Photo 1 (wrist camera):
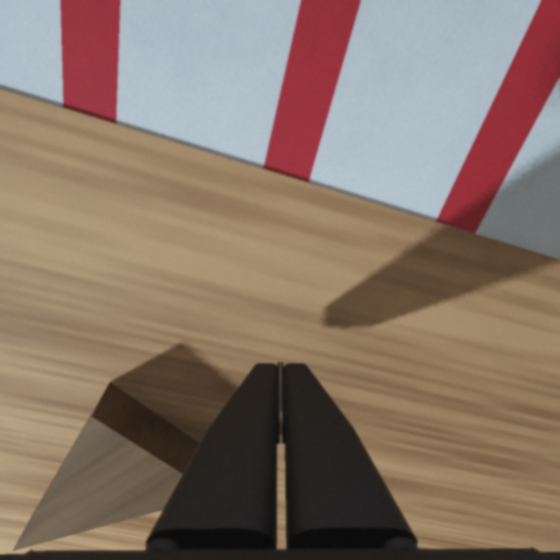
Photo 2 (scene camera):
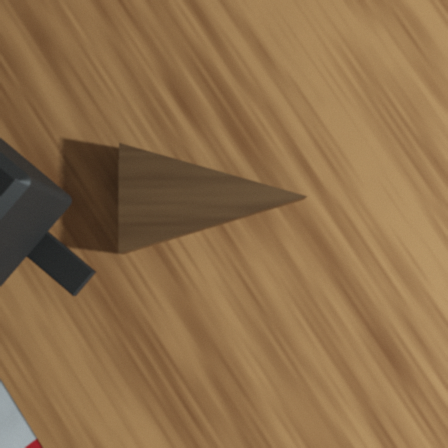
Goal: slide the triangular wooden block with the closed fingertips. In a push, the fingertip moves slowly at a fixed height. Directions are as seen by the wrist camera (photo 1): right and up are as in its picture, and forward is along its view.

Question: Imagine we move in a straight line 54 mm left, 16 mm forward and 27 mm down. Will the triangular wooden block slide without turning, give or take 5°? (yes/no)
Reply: no

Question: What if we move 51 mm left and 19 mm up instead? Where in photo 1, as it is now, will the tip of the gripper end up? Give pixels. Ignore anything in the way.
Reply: [104, 306]

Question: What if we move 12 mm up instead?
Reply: [280, 331]

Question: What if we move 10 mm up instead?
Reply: [280, 335]

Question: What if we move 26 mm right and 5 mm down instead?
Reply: [372, 387]

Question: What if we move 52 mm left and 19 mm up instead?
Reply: [100, 306]

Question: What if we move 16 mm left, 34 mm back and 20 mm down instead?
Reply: [199, 510]
